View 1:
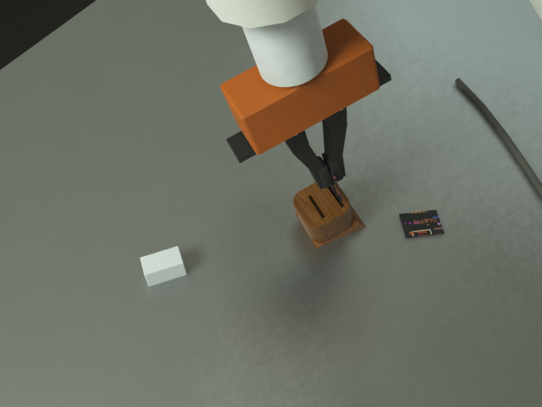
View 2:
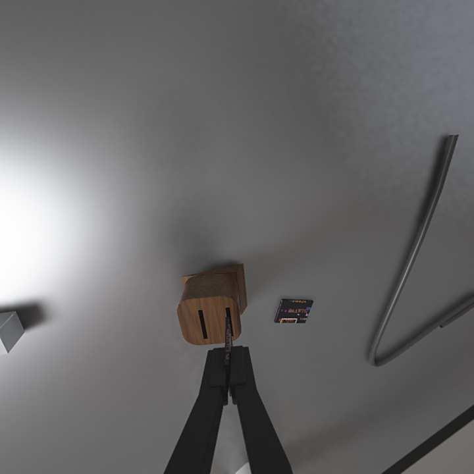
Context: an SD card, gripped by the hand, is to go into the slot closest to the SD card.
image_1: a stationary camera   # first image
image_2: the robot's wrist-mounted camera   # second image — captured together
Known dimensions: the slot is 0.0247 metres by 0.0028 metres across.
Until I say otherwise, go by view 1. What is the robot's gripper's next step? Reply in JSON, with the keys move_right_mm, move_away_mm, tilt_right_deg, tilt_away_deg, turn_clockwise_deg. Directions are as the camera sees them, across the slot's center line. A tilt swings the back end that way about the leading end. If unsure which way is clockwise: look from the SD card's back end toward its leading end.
{"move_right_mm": 0.1, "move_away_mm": 0.1, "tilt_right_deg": 0, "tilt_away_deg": 0, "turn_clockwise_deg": 0}
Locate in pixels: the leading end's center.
(333, 190)
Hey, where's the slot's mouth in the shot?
(335, 196)
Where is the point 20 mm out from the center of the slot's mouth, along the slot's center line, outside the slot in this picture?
(331, 182)
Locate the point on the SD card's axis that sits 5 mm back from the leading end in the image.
(332, 187)
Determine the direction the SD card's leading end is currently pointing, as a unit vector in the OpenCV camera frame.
[0.24, 0.53, 0.81]
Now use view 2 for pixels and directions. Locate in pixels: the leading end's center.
(229, 331)
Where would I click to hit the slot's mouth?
(229, 322)
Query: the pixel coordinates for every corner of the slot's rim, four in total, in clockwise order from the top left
(225, 307), (229, 307), (233, 336), (229, 336)
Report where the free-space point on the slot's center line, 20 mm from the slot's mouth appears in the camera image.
(229, 348)
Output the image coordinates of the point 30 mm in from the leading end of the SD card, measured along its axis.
(229, 377)
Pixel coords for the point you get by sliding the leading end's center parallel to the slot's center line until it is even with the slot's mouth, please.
(229, 322)
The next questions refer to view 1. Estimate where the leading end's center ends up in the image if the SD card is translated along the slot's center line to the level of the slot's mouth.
(335, 196)
